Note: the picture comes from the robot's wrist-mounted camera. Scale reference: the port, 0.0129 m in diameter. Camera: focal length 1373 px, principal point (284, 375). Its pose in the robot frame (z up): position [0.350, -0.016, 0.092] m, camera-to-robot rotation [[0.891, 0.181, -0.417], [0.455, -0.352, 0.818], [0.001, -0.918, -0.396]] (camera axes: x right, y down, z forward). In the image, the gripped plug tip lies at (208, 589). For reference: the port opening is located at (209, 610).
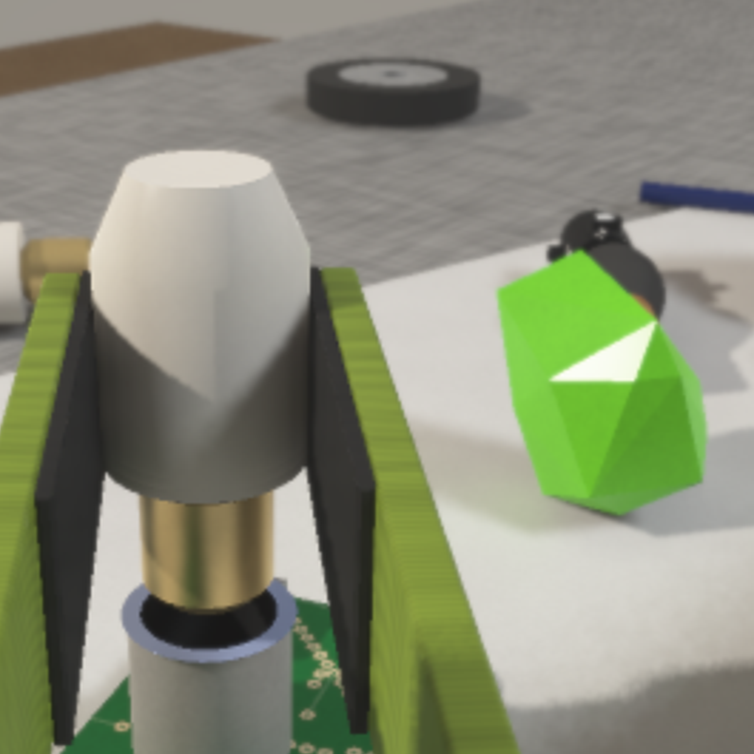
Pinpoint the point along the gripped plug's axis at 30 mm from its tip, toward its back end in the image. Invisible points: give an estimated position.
(201, 284)

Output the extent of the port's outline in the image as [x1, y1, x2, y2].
[140, 574, 278, 650]

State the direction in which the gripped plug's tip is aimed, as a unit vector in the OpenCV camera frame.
[0.00, 0.92, 0.40]

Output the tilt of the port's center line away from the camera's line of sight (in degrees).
57.0 degrees

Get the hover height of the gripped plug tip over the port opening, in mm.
2.4 mm

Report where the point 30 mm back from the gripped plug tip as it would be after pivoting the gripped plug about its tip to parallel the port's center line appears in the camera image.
(201, 284)

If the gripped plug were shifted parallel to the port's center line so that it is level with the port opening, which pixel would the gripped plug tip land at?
(209, 610)

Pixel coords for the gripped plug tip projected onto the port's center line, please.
(208, 589)

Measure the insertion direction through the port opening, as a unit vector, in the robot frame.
[0.00, 0.00, -1.00]

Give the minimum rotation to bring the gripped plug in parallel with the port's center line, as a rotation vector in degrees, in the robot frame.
[0, 0, 0]

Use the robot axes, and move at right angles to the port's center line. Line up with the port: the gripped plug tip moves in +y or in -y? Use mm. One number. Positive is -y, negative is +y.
0.0

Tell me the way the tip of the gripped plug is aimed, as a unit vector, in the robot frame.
[0.00, 0.00, -1.00]

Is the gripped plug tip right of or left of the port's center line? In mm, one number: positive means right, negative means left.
0.0

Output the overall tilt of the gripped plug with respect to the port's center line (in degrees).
0.0 degrees
